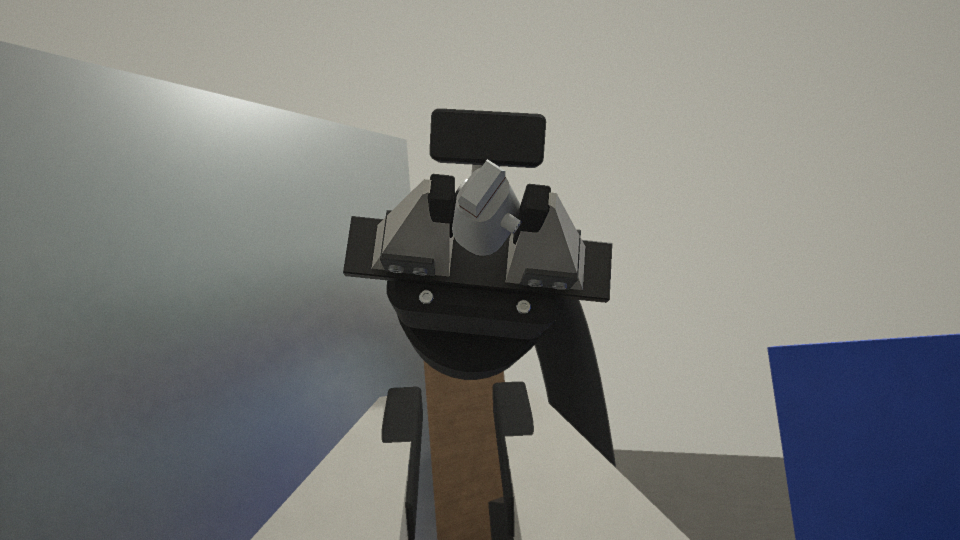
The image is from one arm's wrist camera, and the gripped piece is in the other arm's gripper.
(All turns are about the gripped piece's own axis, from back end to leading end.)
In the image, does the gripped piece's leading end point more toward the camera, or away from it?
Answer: toward
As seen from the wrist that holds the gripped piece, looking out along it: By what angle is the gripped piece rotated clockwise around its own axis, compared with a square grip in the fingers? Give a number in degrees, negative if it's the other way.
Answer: -29
